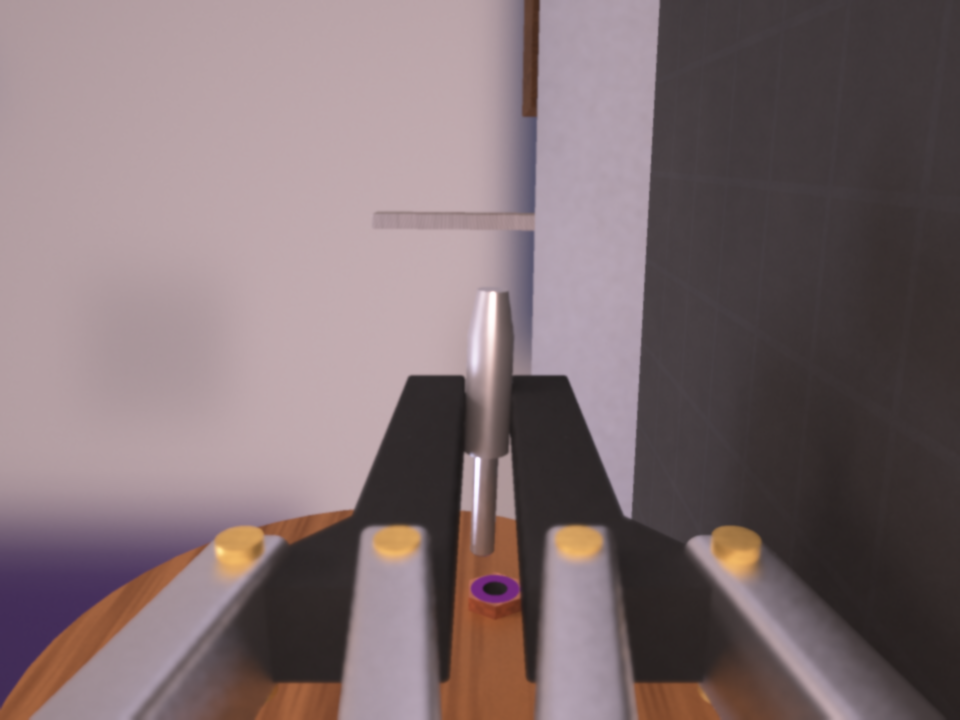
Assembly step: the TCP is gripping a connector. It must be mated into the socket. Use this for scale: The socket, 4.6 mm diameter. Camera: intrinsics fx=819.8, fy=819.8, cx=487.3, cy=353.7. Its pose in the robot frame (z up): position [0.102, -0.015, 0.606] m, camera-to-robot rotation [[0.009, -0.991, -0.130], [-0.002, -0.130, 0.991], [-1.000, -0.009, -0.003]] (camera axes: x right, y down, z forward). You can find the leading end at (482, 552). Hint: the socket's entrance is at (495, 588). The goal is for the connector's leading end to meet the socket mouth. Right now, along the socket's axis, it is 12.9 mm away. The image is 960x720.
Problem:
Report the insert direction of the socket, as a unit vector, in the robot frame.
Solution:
[-0.99, 0.17, 0.00]

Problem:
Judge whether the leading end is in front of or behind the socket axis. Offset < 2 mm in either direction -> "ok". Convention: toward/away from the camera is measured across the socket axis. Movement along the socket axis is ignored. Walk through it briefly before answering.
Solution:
Leading end at (482, 552), socket at (495, 588)
Gap along the axis ≈ 12.9 mm
Pushed straight in, it lands at (481, 620)
Its miss has a component of 32.1 px toward the viewer
Scale that way ≈ 3.36 px/mm
Offset = 32.1 / 3.36 = 9.6 mm
Answer: In front

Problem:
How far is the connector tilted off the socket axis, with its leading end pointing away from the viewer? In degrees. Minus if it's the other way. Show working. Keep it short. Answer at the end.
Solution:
Leading end at (482, 552)
30 mm back along its center line: (489, 377)
If it were straight, that would be at (483, 380)
The difference has a component of 2.7 px away from the viewer
At about 2.1 px/mm, that's 2.7 / 2.1 = 1.3 mm
Its back end leans asin(1.3 / 30) = 2° that way, so its leading end points toward the viewer
Answer: -2

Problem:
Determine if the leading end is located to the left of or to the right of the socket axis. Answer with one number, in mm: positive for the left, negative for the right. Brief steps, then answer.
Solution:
Leading end at (482, 552), socket at (495, 588)
Gap along the axis ≈ 12.9 mm
Pushed straight in, it lands at (481, 620)
Its miss has a component of 13.2 px to the left
Scale that way ≈ 5.73 px/mm
Offset = 13.2 / 5.73 = 2.3 mm
Answer: +2.3

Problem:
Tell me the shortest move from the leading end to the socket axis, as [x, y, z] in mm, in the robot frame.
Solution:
[1.6, 9.4, -2.4]
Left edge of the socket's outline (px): (482, 588)
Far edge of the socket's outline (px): (495, 581)
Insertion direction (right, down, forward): [-0.01, 0.96, 0.29]
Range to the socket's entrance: 15.4 cm
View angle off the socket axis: 57°
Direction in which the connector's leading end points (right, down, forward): [-0.04, 0.97, 0.25]
